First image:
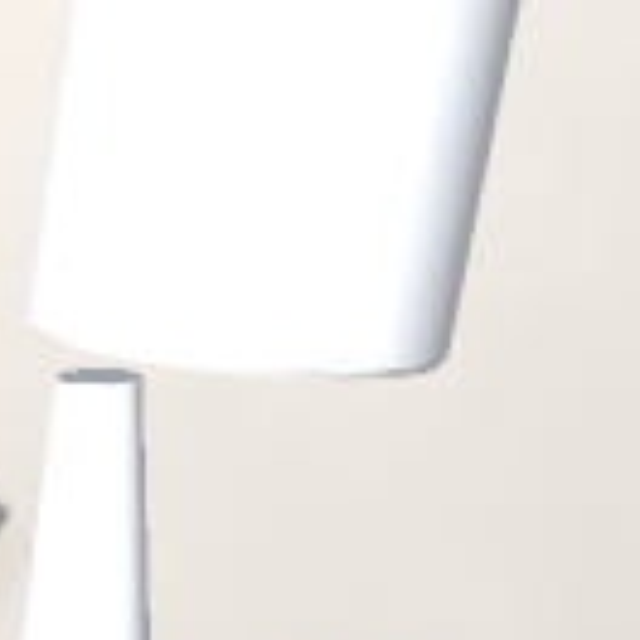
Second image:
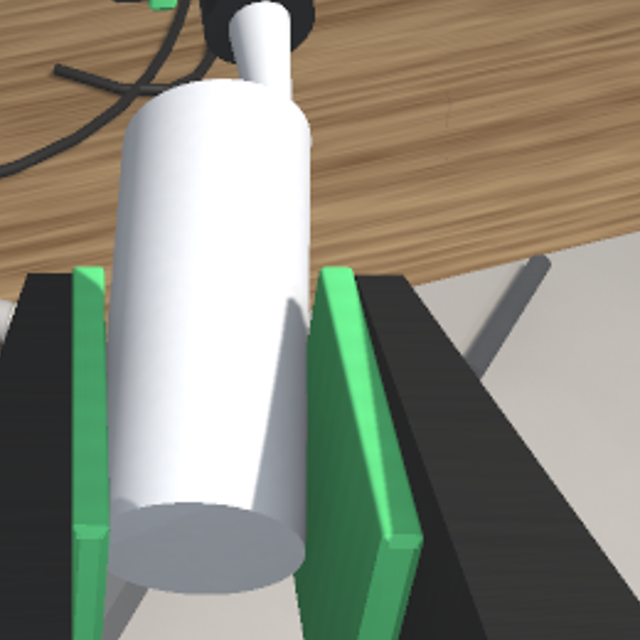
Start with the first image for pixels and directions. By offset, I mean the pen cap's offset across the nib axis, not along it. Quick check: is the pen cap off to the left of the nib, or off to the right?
It's off to the right.
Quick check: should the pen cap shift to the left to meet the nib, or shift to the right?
It should shift to the left.
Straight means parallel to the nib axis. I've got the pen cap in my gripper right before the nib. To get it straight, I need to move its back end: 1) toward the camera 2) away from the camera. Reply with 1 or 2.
1
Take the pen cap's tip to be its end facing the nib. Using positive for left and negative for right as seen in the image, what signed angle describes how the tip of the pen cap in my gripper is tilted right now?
6°
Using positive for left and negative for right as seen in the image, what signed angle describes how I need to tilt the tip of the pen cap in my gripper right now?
-6°
